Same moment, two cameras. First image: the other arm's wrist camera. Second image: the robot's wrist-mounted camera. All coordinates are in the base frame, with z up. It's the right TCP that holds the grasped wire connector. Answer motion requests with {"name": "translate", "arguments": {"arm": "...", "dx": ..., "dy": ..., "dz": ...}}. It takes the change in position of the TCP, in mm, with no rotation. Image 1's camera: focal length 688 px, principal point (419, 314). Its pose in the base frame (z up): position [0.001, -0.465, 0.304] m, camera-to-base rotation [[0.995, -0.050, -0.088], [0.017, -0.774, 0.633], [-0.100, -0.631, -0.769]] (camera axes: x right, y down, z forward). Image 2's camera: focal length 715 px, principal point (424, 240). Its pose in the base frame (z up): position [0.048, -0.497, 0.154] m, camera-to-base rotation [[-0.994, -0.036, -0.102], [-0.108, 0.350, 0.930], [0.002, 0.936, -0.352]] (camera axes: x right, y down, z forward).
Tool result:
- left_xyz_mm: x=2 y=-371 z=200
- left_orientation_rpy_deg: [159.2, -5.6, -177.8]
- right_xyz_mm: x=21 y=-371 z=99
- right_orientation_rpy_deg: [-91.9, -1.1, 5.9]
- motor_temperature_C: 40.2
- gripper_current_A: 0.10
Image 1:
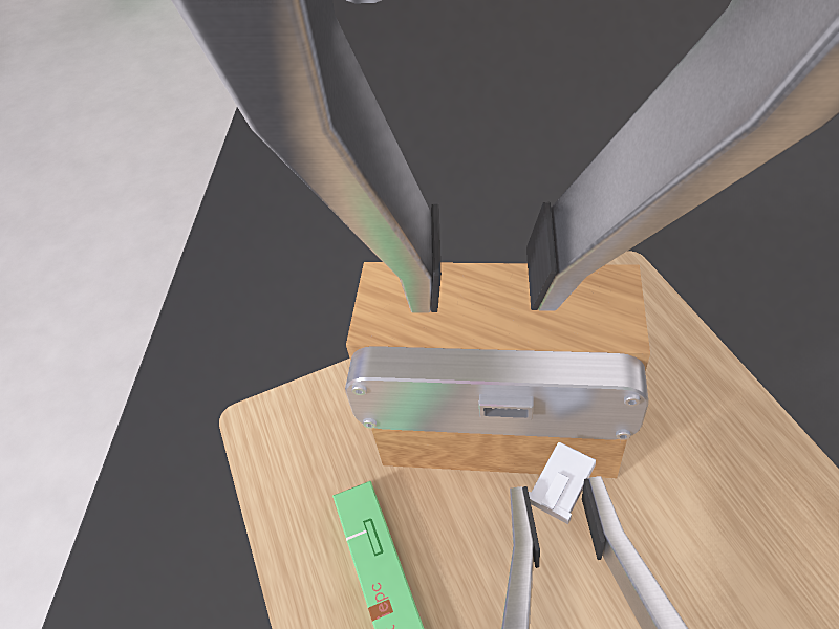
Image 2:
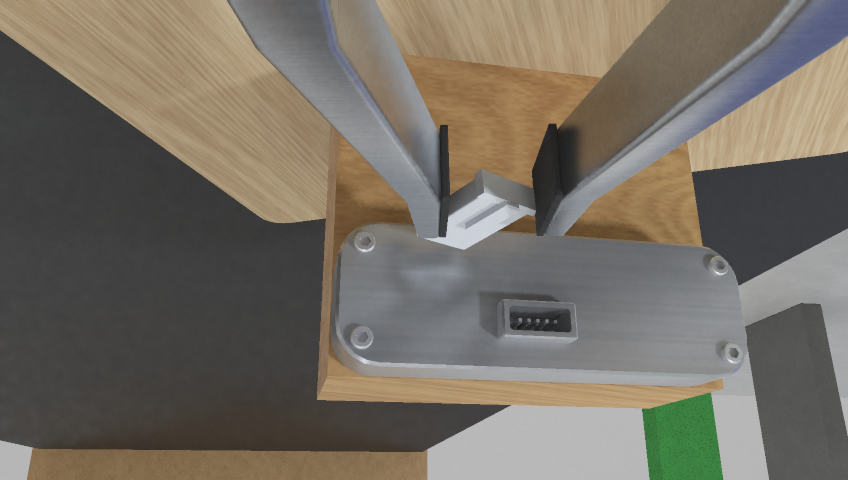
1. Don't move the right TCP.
{"name": "translate", "arguments": {"arm": "right", "dx": 0, "dy": 0, "dz": 0}}

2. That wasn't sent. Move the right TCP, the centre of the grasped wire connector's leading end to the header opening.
{"name": "translate", "arguments": {"arm": "right", "dx": -22, "dy": 6, "dz": 16}}

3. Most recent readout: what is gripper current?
0.10 A
